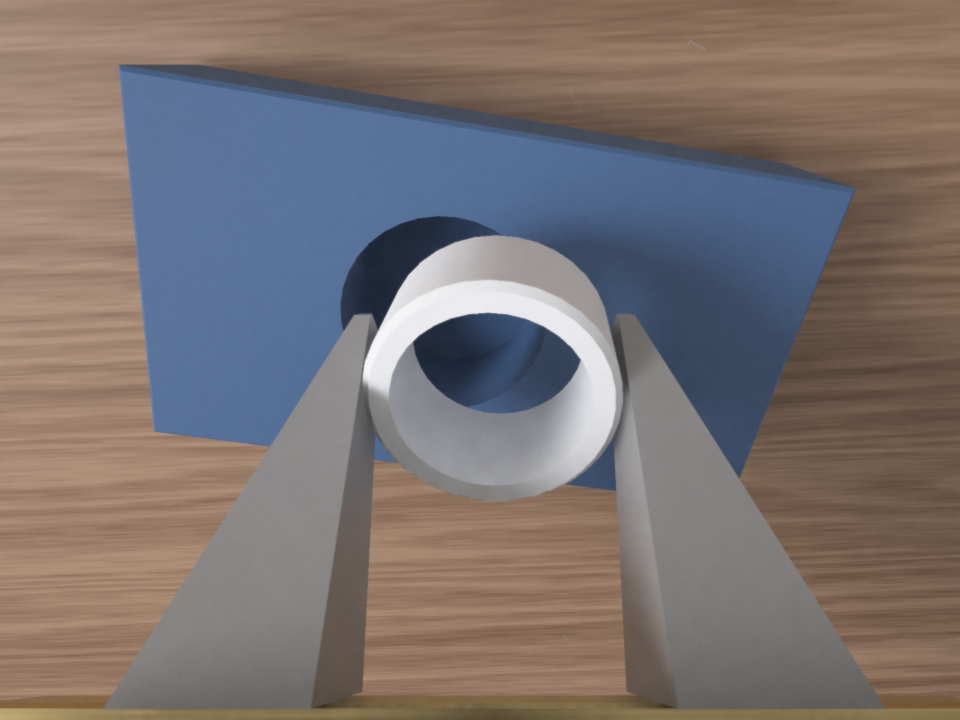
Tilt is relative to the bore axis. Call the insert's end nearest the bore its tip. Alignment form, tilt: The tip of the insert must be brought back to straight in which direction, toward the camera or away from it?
The tip must be brought back 4° away from the camera.
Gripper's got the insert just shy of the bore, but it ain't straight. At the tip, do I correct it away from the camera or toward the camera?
Away
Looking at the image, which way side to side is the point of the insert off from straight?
Right
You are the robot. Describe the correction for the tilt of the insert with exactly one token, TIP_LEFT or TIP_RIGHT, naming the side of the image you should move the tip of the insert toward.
TIP_LEFT
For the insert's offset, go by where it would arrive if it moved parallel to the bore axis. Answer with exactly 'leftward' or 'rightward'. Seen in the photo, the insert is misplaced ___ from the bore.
rightward
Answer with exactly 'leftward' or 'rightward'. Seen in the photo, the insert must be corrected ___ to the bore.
leftward
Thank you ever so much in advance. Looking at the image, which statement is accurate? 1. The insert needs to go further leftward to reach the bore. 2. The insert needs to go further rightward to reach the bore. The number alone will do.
1
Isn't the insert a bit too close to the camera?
Yes
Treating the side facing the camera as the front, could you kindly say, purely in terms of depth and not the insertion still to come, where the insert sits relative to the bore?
In front of it
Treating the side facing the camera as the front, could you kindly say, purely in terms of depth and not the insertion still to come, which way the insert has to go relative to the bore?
Toward the back
